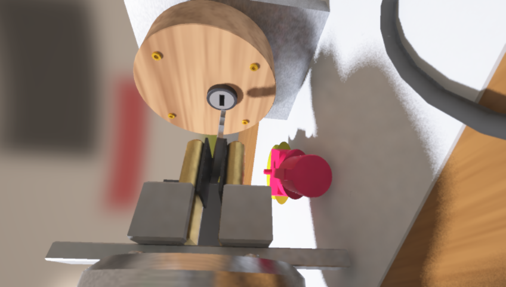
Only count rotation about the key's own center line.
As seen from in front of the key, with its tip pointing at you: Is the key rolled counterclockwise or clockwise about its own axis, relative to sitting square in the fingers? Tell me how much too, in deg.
12.8° counterclockwise
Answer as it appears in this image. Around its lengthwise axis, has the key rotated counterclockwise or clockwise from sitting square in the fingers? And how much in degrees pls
12.8° clockwise
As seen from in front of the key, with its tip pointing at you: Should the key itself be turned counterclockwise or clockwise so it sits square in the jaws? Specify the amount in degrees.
12.8° clockwise
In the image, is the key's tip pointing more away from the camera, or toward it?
away
